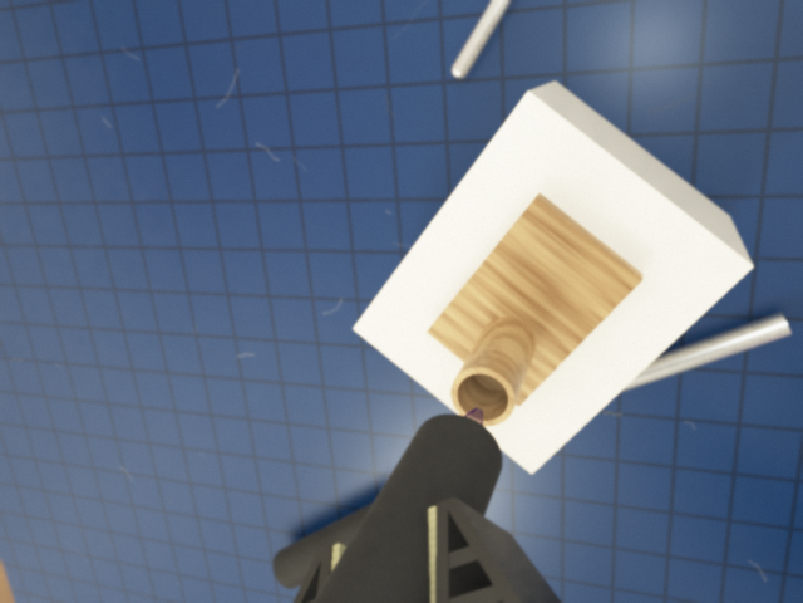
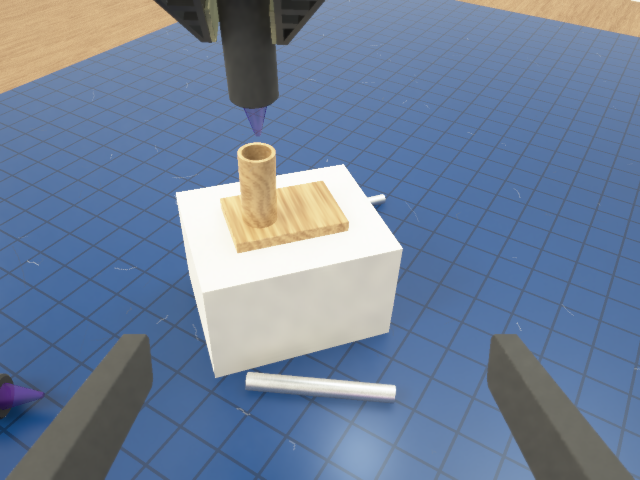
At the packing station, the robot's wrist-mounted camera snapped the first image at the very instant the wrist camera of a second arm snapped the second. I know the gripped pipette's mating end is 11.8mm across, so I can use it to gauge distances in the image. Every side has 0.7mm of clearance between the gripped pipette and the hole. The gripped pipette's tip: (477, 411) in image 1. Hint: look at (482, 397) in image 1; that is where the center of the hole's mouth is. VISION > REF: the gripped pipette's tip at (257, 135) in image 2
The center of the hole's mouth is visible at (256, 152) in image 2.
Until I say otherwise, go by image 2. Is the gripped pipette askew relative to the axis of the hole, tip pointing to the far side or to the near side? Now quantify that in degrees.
Far side, 1°

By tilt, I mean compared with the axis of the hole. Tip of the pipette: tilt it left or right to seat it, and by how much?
Left by 3°

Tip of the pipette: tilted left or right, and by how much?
Right by 3°

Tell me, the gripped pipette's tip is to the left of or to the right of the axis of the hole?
Right

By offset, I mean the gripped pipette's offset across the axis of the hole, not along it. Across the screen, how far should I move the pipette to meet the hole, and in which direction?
1.0 mm to the left
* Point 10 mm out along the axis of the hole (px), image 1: (473, 416)
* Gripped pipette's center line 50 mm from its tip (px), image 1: (408, 555)
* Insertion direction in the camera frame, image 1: [0.32, -0.33, 0.89]
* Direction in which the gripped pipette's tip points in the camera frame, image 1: [0.35, -0.37, 0.86]
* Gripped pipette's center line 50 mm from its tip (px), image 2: (246, 15)
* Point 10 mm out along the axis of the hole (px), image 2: (255, 131)
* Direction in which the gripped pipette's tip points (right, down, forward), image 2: [0.01, 0.75, 0.66]
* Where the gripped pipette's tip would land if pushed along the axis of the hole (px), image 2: (258, 152)
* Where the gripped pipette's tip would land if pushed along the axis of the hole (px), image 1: (485, 395)
